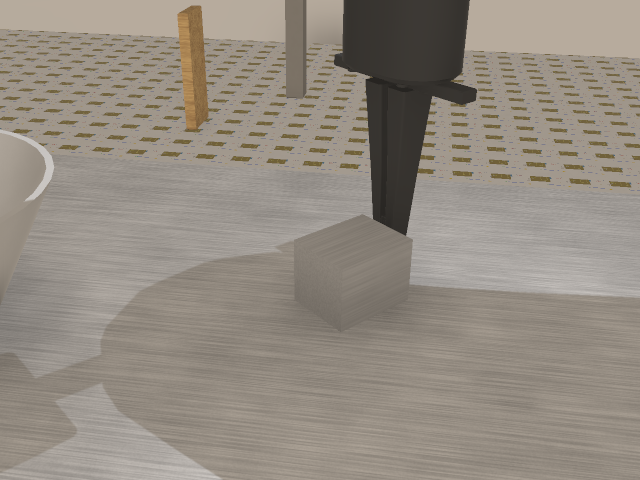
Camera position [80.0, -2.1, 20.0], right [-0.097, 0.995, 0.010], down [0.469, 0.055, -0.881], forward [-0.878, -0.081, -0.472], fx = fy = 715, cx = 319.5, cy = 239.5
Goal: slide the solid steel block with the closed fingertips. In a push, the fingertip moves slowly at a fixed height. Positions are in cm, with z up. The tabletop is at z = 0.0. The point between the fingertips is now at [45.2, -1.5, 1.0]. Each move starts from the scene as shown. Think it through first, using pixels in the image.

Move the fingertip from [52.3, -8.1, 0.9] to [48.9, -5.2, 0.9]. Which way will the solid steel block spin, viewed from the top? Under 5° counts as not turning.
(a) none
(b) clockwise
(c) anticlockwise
Center of mass: [352, 270]
Path: [248, 314] to [315, 281]
Looking along the push, its line passes 1.6 cm left of the center of mass.
Pushing on the left turns it clockwise.
Answer: b

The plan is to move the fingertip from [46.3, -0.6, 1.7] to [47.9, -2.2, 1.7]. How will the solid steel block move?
Center of mass: [352, 270]
Path: [406, 247] to [376, 260]
The line of the push goes through the center of mass.
That leaves almost no lever to turn it.
Answer: It slides along with almost no turn.
